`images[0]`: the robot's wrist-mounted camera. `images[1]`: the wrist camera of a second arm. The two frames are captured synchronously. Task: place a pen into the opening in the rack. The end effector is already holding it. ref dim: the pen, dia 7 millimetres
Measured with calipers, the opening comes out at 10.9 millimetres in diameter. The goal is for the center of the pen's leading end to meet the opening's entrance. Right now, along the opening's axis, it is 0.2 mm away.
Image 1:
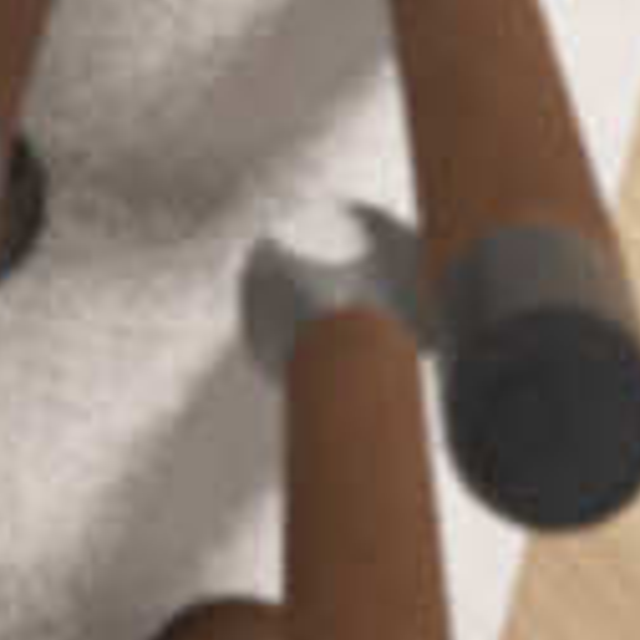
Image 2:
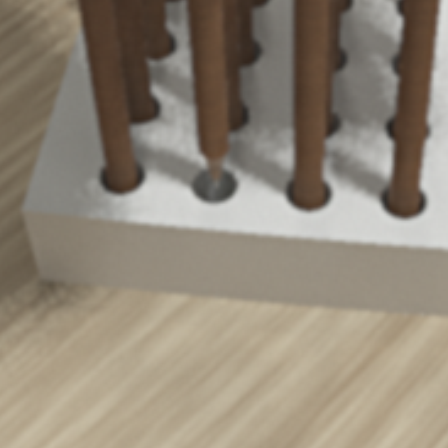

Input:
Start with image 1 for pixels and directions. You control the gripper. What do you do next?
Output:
It's lined up and straight, so push it straight in.
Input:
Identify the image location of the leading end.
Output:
x=349, y=296
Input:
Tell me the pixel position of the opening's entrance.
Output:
x=339, y=303
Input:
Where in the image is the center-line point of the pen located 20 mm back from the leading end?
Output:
x=355, y=422
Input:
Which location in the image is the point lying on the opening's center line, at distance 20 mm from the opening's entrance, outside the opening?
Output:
x=344, y=431
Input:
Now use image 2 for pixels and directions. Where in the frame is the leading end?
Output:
x=216, y=185
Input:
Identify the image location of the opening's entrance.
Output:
x=214, y=184
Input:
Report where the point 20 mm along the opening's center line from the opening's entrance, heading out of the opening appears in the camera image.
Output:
x=209, y=126
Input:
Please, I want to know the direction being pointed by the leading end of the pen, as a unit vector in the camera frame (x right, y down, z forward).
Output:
[-0.05, 0.72, 0.69]
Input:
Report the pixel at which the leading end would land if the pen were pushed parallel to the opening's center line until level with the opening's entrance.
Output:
x=216, y=186
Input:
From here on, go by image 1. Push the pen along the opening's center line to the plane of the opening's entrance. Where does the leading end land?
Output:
x=349, y=295
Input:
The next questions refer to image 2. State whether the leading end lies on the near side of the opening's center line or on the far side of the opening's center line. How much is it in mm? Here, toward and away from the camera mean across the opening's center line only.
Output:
1 mm to the near side
